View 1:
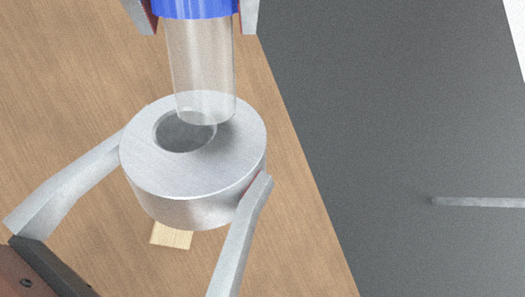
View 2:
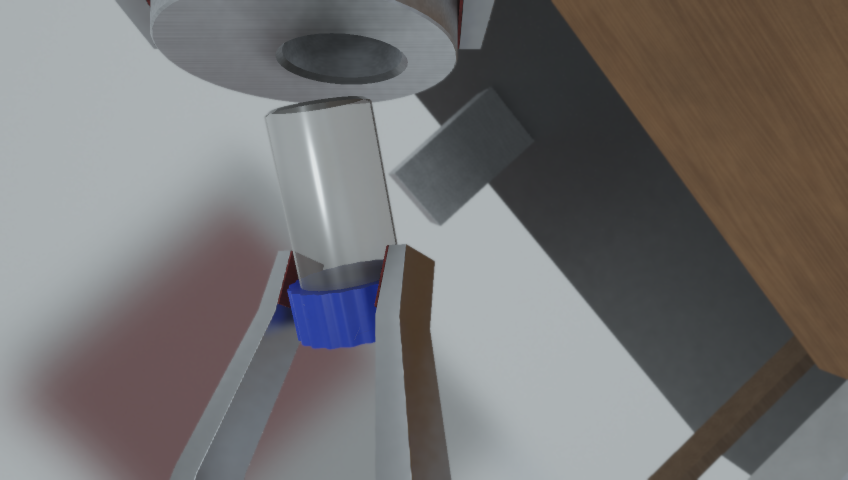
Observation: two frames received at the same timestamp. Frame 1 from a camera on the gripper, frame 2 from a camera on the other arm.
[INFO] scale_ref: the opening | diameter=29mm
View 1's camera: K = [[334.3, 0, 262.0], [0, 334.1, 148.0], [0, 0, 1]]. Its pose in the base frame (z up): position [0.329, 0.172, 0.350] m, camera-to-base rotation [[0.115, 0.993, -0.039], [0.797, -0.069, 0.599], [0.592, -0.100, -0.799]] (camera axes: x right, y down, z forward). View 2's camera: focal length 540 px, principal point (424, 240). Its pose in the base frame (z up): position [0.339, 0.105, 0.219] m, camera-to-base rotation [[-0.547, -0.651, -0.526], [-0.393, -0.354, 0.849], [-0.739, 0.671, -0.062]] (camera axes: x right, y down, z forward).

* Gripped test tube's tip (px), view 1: (207, 112)
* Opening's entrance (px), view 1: (184, 128)
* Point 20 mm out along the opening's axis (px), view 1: (176, 97)
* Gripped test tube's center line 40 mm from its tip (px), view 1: (199, 26)
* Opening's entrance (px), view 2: (342, 61)
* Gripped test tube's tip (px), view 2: (317, 105)
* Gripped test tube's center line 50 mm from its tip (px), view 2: (353, 287)
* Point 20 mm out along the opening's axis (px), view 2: (342, 142)
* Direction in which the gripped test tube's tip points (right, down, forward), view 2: [-0.17, -0.97, -0.17]
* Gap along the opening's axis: 7.9 mm
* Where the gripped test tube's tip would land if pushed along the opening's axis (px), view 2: (318, 75)
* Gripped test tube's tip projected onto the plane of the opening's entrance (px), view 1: (209, 124)

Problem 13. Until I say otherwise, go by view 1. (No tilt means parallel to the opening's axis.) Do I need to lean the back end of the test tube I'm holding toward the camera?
Yes.

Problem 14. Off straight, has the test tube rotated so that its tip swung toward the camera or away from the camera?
Toward the camera

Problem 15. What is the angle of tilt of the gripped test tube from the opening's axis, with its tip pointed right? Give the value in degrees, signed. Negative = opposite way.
-4

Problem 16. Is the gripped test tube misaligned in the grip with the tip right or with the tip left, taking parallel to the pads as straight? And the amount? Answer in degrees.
Left, 1°
